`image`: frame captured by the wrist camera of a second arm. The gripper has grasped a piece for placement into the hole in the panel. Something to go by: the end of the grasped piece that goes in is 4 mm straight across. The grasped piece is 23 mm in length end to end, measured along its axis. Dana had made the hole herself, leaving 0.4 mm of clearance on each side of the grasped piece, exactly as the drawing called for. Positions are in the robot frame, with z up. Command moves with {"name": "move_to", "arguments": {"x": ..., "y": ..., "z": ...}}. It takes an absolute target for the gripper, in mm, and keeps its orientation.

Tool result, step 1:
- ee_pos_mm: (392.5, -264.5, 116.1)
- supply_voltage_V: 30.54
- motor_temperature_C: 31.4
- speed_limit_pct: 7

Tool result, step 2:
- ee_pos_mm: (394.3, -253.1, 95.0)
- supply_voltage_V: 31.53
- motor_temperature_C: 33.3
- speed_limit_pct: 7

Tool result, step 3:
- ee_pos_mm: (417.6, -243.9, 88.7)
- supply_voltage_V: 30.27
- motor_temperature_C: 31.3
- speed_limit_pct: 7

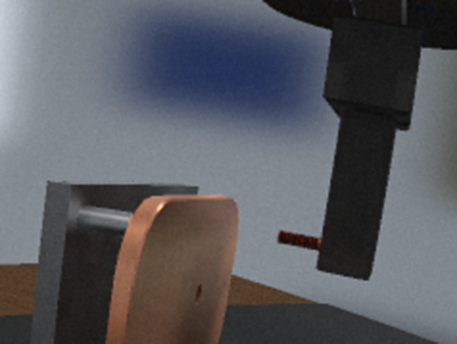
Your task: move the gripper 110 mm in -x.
{"name": "move_to", "arguments": {"x": 307.6, "y": -243.9, "z": 88.7}}
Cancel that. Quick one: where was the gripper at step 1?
(392.5, -264.5, 116.1)
